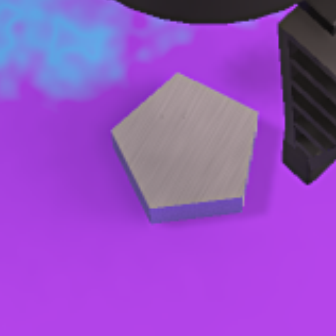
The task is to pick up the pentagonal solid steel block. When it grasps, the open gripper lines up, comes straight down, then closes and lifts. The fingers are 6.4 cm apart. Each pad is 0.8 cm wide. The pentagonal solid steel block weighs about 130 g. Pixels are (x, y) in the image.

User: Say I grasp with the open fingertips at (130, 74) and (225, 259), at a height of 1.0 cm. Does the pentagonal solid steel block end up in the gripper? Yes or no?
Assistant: Yes
